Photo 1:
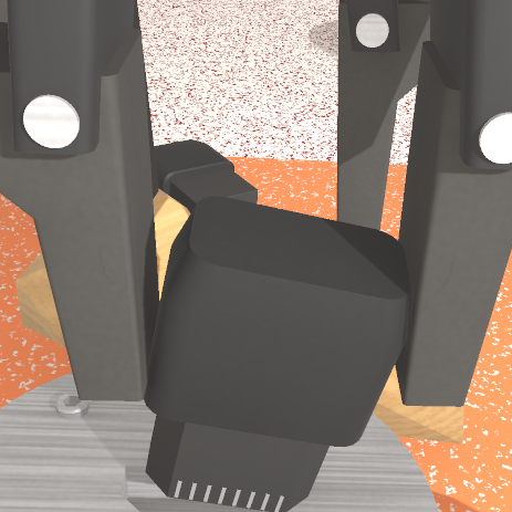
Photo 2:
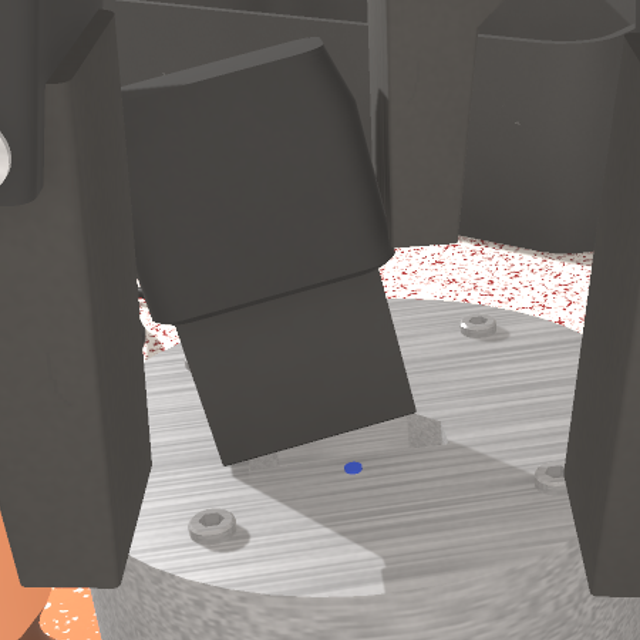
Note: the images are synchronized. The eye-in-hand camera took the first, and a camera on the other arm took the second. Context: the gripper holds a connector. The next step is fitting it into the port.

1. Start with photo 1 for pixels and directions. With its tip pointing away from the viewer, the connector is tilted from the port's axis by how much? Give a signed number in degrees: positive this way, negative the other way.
7

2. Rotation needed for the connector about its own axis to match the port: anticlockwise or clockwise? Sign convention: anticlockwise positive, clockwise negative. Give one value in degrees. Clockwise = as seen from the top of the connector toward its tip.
1

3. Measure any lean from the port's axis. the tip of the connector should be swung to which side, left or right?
right

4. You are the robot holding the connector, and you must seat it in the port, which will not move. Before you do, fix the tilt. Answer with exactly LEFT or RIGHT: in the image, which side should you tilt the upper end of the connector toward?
LEFT
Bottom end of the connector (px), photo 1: (228, 480)
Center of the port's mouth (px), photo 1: (205, 490)
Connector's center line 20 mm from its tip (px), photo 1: (259, 381)
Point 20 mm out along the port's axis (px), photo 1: (207, 378)
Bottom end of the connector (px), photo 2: (318, 425)
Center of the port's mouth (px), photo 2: (345, 437)
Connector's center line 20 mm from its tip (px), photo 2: (268, 263)
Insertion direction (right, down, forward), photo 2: [0.05, 0.87, 0.49]
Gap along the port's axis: 2 mm
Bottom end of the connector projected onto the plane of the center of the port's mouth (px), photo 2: (319, 441)
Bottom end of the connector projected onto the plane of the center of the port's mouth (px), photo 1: (227, 491)

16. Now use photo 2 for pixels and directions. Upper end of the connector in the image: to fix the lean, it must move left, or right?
right

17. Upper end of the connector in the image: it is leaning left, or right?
left
